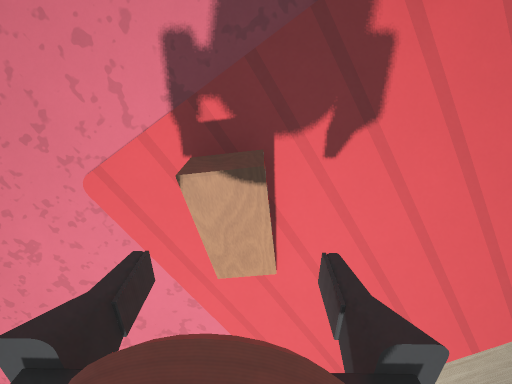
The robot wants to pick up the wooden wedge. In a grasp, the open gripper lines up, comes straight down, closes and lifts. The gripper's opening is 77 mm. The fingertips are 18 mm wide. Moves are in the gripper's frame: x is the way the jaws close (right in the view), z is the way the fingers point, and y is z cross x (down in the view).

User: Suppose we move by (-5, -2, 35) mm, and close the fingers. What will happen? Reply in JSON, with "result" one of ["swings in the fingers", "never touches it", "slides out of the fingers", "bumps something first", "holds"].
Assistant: {"result": "never touches it"}

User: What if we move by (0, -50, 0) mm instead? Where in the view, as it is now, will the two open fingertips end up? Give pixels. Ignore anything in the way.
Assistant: (130, 161) and (334, 163)

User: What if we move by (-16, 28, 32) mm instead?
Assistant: (154, 264) and (277, 266)
